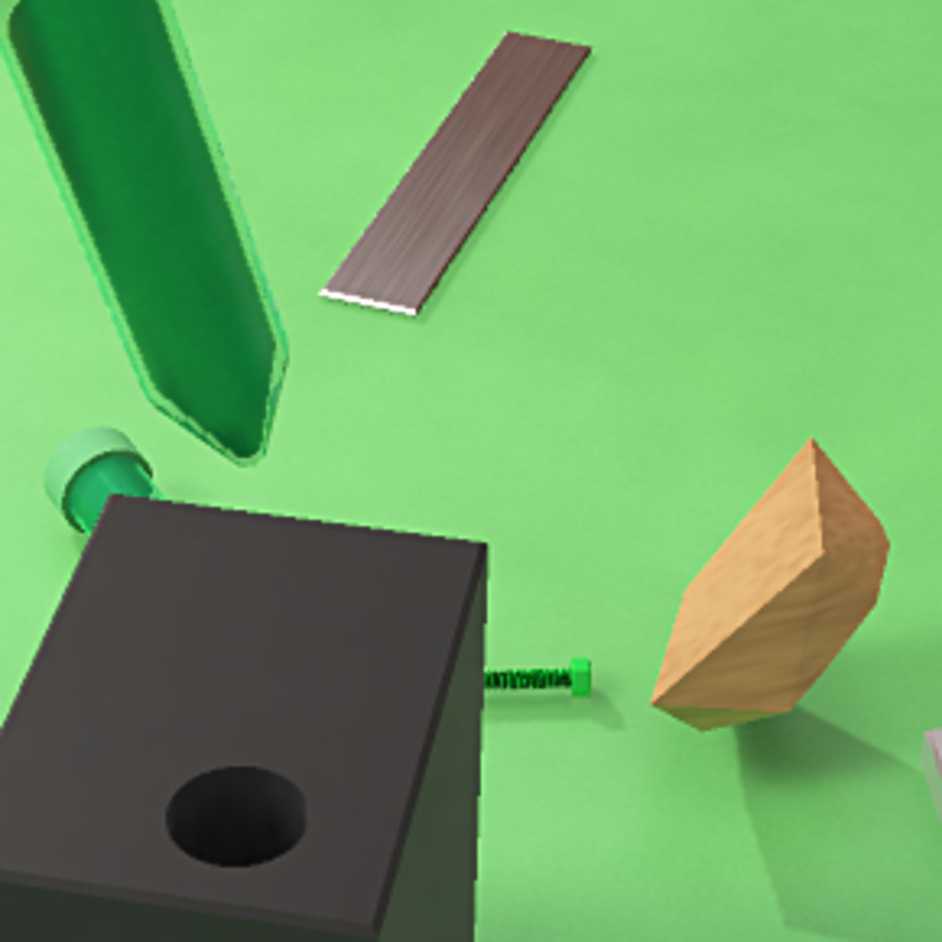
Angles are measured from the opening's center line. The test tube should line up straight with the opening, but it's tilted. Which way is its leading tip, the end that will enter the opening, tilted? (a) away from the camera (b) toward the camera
a

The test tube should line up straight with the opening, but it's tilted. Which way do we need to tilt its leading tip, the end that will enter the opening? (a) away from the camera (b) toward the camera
b

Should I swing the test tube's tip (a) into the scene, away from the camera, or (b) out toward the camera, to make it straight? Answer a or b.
b

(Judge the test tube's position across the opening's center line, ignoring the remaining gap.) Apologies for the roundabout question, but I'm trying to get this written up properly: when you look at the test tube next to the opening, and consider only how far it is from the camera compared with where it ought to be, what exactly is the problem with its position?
It's too close to the camera

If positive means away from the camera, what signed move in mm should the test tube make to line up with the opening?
+1.7 mm

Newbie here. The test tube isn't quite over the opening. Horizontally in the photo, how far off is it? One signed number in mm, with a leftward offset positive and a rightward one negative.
-2.4 mm

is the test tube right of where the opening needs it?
yes

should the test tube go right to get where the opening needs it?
no

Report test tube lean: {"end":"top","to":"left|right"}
{"end":"top","to":"left"}

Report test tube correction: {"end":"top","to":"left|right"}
{"end":"top","to":"right"}
